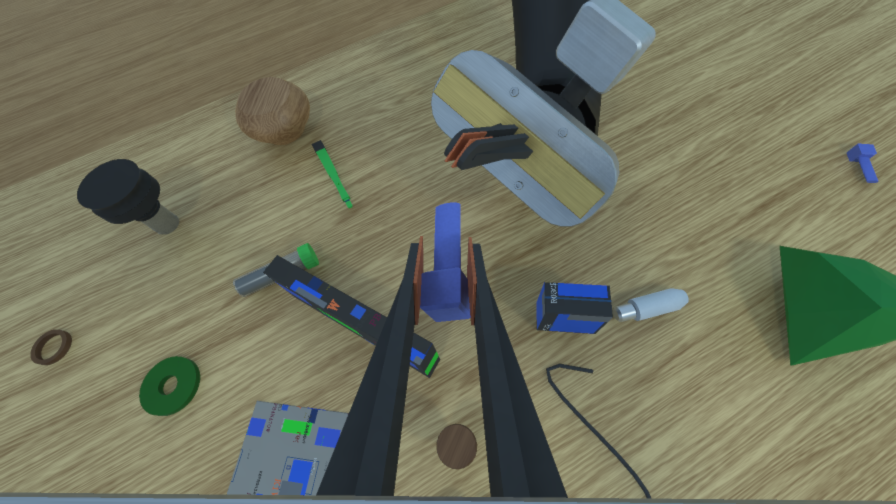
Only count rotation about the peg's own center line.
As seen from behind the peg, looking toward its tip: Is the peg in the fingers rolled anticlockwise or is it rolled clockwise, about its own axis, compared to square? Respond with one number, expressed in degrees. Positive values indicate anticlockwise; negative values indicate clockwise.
20

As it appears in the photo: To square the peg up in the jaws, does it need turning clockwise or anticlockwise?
Clockwise
